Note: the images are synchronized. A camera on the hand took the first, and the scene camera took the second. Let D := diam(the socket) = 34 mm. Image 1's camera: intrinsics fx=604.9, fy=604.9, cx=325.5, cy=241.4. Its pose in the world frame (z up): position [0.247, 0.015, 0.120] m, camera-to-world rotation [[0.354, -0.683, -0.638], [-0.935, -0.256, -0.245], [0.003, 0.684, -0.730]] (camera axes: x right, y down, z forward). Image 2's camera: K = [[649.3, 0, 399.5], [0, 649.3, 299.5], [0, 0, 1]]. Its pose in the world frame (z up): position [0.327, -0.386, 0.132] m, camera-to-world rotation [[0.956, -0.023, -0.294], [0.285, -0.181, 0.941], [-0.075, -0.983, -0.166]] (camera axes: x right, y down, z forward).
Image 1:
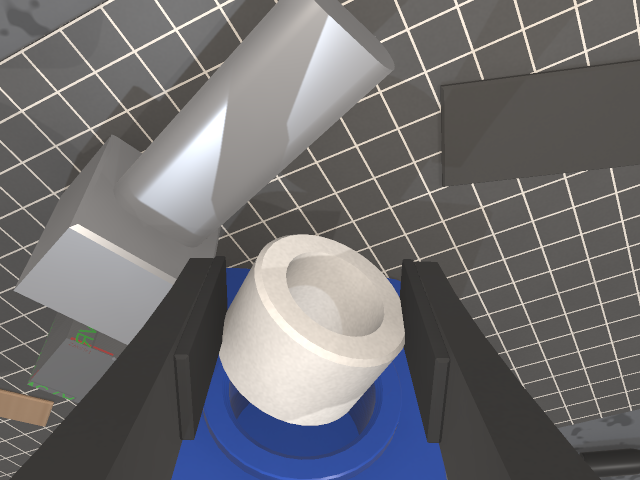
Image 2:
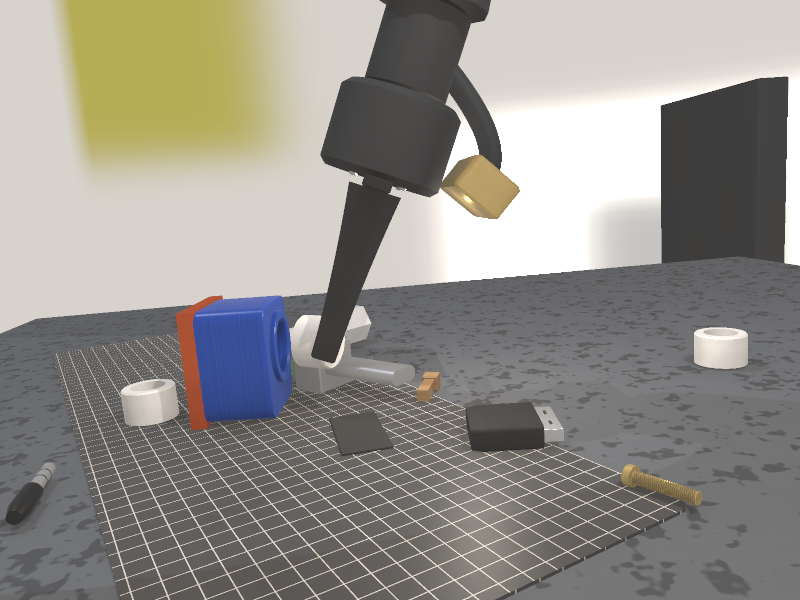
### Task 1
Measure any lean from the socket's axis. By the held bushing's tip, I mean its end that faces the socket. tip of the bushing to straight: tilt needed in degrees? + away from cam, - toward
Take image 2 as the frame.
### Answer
-20°
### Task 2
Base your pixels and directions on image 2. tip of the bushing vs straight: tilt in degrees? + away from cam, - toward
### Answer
+20°
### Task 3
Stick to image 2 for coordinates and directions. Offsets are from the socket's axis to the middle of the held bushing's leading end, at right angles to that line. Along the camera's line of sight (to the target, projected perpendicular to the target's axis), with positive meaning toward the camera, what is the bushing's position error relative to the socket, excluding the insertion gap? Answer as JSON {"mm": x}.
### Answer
{"mm": -3}
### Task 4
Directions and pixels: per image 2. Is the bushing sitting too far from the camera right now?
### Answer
Yes
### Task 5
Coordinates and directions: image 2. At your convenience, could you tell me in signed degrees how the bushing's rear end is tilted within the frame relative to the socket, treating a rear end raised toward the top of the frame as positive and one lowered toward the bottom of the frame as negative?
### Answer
-8°
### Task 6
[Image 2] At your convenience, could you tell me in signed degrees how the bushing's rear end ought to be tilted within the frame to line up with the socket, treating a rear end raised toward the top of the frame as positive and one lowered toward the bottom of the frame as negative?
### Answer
+8°
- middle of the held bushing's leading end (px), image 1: x=291, y=355
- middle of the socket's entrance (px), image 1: x=303, y=383
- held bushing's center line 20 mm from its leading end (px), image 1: x=334, y=294
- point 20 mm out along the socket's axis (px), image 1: x=310, y=329
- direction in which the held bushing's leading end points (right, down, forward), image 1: [-0.45, 0.69, 0.57]
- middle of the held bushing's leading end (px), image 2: x=304, y=340
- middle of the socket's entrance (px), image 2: x=283, y=345
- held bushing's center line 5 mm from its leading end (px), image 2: x=311, y=341
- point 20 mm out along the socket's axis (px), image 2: x=314, y=343
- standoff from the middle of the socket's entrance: 13 mm
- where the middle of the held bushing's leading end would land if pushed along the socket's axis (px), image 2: x=284, y=341
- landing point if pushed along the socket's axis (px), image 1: x=288, y=389
